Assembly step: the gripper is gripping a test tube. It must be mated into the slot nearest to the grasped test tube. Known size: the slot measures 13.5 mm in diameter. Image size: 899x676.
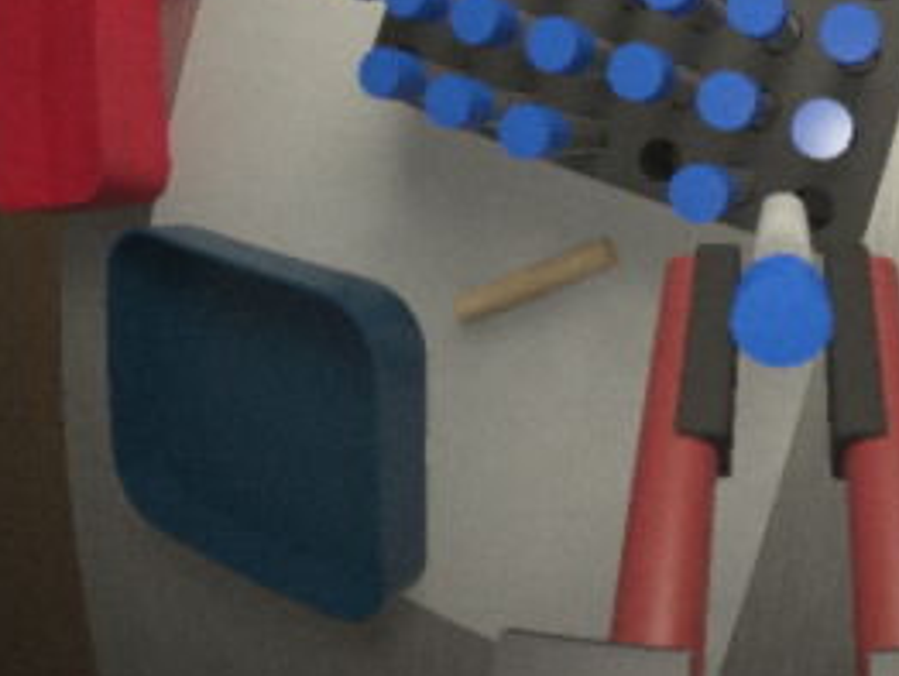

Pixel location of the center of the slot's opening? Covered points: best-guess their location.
(811, 208)
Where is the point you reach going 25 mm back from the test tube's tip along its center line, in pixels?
(782, 235)
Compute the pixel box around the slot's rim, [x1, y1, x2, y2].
[788, 185, 834, 231]
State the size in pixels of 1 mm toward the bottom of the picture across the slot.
3.4
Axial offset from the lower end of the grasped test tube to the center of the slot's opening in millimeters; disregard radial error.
Can't tell exactly from nearly end-on: probably 28 to 54 mm. A side view would help.
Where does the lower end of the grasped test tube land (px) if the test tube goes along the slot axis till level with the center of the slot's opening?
(799, 203)
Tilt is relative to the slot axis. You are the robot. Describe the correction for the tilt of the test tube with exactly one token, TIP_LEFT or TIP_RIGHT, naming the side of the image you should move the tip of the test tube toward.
TIP_RIGHT
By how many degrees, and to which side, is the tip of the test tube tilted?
7° to the left
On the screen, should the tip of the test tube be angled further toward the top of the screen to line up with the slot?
No
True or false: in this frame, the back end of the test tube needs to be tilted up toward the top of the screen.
True
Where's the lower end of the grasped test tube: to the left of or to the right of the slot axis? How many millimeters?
3.5 mm left
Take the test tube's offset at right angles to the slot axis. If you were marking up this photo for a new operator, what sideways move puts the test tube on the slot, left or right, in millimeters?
Right, 3.5 mm
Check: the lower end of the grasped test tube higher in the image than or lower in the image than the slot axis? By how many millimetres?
1.5 mm higher
